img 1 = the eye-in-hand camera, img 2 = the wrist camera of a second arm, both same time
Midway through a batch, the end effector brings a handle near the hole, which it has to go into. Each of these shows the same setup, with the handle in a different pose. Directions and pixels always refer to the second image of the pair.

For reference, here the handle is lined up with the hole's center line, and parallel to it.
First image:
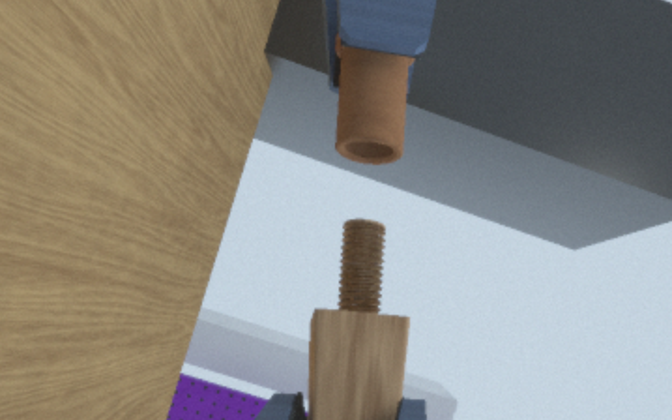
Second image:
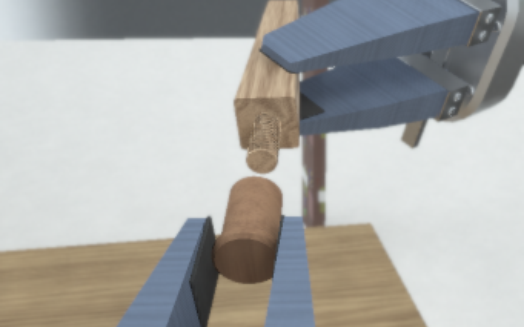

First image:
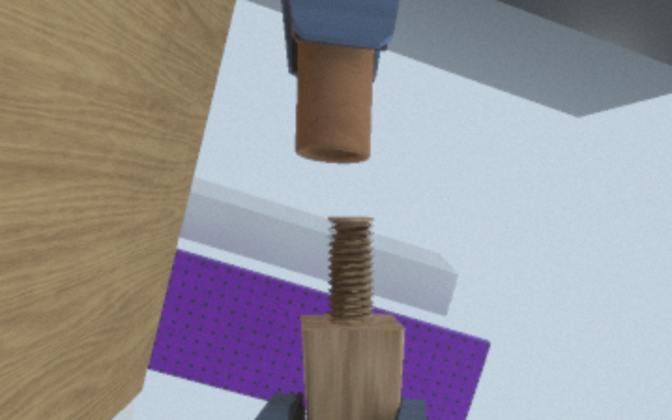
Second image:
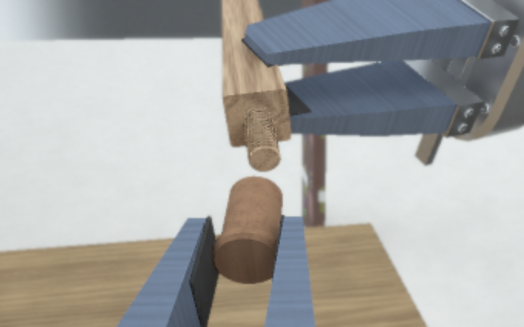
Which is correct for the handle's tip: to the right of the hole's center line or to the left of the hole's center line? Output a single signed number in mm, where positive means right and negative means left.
0.8
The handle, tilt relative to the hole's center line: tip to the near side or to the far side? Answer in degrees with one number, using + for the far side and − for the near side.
1
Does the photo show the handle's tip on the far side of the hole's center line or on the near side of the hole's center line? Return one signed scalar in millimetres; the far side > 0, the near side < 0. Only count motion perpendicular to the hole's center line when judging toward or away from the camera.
-4.3
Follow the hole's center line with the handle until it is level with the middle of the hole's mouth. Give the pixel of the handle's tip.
(260, 185)
